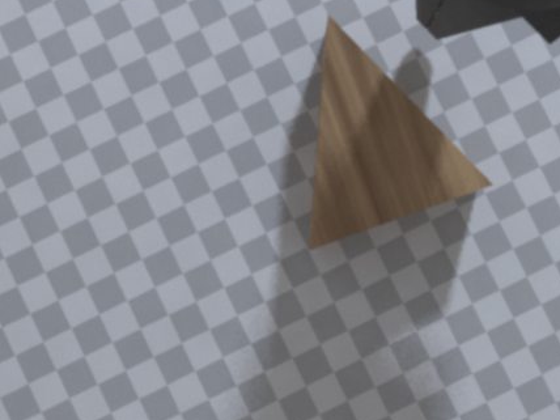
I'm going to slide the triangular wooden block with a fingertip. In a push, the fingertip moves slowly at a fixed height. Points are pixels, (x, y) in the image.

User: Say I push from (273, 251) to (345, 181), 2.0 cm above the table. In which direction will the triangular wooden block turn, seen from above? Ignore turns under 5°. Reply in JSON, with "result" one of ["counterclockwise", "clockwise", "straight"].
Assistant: {"result": "counterclockwise"}
